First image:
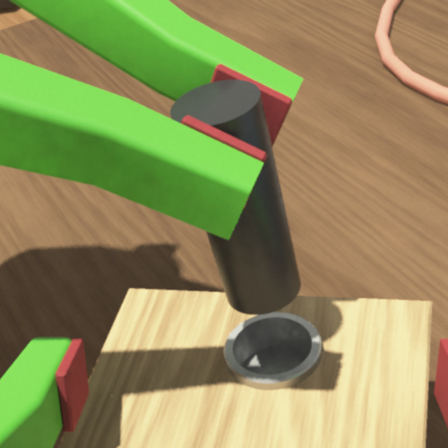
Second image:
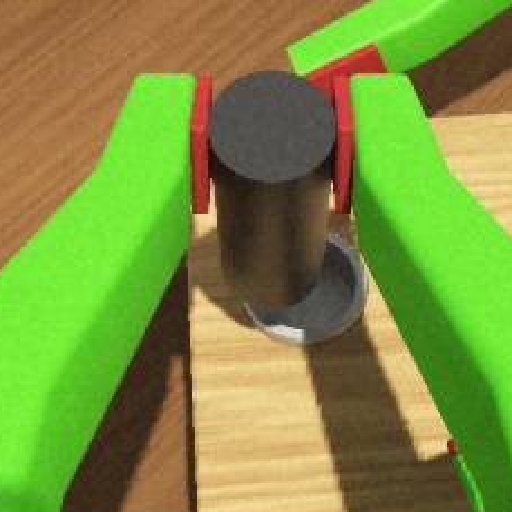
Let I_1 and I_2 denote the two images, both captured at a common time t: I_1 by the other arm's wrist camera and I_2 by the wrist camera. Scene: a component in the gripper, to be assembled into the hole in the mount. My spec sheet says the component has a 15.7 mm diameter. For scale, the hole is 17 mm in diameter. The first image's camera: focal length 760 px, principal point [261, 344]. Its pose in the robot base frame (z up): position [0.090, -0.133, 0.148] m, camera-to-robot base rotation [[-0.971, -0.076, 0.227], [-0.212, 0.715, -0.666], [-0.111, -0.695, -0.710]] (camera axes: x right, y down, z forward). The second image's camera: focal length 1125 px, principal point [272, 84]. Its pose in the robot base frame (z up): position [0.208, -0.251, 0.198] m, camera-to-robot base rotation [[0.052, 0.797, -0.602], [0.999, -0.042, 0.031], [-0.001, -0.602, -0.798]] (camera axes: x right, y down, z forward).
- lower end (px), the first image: [263, 289]
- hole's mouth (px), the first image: [272, 345]
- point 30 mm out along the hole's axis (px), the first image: [255, 231]
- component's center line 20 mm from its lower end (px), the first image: [242, 209]
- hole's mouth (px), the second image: [304, 281]
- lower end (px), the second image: [272, 260]
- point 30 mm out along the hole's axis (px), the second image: [309, 183]
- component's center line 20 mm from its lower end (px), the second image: [272, 203]
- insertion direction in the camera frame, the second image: [0.00, 0.60, 0.80]
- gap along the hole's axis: 11 mm
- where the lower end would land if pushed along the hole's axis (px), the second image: [272, 293]
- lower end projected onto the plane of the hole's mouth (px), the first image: [269, 326]

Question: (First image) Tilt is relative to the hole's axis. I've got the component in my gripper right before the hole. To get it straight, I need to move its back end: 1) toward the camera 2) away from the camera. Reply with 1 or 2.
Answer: 1

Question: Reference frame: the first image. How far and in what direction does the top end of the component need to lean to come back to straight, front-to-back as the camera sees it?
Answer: 1.8° toward the camera

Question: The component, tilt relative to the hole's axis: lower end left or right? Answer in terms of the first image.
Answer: right

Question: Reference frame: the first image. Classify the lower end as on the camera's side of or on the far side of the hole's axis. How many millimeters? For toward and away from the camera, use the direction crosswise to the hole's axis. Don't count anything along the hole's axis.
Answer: 6 mm to the far side

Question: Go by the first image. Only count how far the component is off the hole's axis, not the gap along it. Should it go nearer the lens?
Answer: Yes

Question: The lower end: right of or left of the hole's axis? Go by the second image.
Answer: left

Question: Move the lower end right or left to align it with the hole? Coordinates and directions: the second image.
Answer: right

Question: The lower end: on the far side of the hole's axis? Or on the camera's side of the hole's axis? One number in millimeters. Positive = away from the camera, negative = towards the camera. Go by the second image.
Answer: -2

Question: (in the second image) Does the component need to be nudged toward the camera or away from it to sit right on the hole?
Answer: Away from it
